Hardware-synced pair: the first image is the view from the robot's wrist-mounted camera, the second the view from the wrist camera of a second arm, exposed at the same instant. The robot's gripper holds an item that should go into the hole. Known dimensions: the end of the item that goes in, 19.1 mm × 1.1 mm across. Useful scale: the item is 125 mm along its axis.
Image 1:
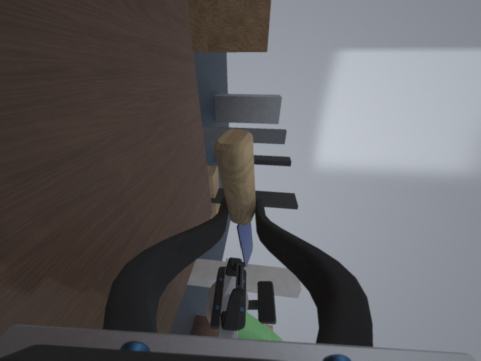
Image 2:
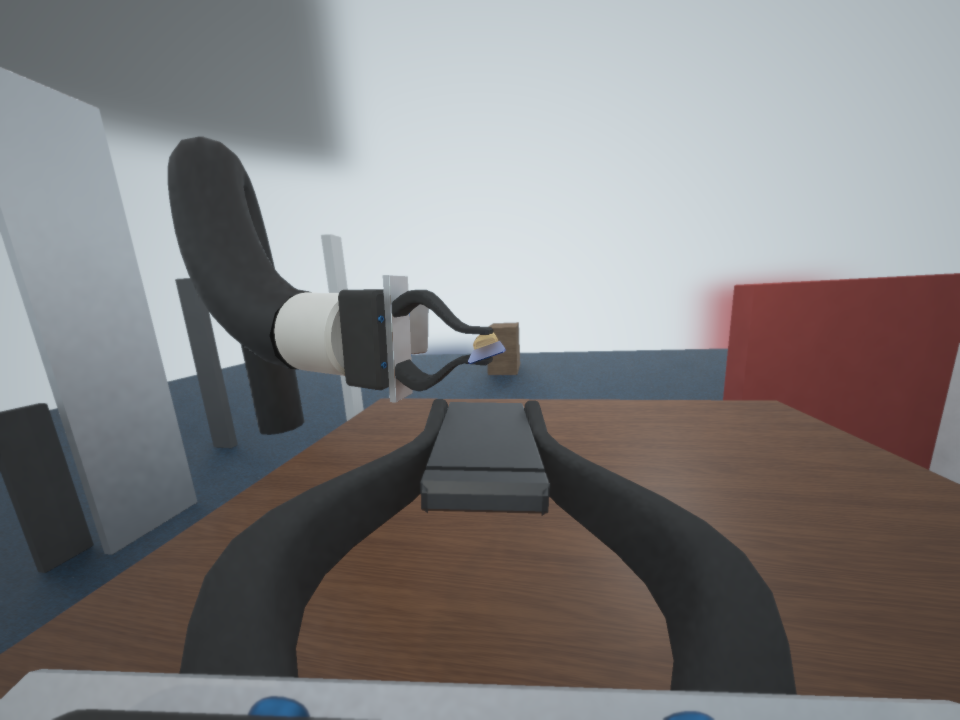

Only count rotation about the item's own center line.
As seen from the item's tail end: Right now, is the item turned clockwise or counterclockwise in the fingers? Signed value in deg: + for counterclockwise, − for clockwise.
-20

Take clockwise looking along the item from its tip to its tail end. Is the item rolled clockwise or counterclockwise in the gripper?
counterclockwise

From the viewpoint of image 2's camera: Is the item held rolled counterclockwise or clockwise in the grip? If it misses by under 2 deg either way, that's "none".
counterclockwise
